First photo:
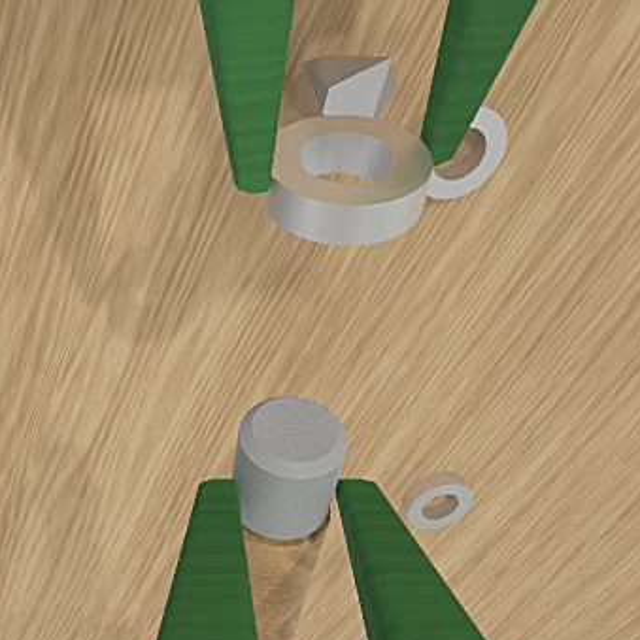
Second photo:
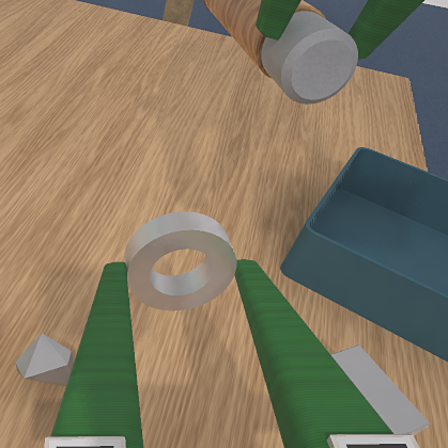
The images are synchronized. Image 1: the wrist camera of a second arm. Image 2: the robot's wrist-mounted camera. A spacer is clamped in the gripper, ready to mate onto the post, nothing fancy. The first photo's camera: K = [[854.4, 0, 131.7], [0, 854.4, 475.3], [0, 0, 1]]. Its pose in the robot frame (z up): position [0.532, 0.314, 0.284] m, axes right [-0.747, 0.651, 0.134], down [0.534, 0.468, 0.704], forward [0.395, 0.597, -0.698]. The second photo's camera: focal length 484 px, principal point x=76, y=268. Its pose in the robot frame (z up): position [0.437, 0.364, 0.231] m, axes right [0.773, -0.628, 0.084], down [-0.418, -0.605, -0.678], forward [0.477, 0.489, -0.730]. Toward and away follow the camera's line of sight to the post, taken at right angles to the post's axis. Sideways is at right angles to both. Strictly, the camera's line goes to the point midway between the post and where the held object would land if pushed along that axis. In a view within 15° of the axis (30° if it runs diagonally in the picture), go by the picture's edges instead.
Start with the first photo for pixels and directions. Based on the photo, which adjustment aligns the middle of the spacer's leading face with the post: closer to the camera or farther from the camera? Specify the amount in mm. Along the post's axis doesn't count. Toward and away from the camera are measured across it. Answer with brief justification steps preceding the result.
The first photo: leading end at x=340, y=198, post at x=294, y=428
The second photo: leading end at x=175, y=253, post at x=321, y=71
Let g be the gap along the axis, d the offset away from the first photo's camera, and s the offset to the right in the first photo
s ≈ -1.1 mm
In the first photo it looks 49.6 mm out along the axis: 0.67 g + 0.74 d = 49.6
In the second photo it looks 64.0 mm across the axis (down is positive): 1.0 d + 0.09 s = 64.0
Solving: g = 3.2 mm, d = 64.1 mm
=> 64.1 mm closer
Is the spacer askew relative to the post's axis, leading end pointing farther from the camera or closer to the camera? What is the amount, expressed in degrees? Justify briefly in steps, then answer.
Leading end at x=340, y=198
10 mm back along its center line: x=347, y=155
If it were straight, that would be at x=349, y=155
The difference has a component of 0.2 px farther from the camera
At about 2.72 px/mm, that's 0.2 / 2.72 = 0.1 mm
Its back end leans asin(0.1 / 10) = 1° that way, so its leading end points closer to the camera
=> 1 degree closer
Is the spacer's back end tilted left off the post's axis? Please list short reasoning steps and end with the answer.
Leading end at x=340, y=198
10 mm back along its center line: x=347, y=155
If it were straight, that would be at x=349, y=155
The difference has a component of 2.1 px left
At about 5.0 px/mm, that's 2.1 / 5.0 = 0.4 mm
Its back end leans asin(0.4 / 10) = 2° that way, so its leading end points right
=> yes
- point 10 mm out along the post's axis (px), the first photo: x=304, y=387
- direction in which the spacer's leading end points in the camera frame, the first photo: [0.04, 0.63, 0.78]
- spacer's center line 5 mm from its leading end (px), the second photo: x=178, y=263
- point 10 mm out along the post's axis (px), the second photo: x=337, y=85
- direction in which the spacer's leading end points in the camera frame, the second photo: [-0.03, -0.67, 0.75]
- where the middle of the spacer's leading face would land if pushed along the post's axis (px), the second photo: x=174, y=248
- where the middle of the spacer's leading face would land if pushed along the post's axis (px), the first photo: x=337, y=209
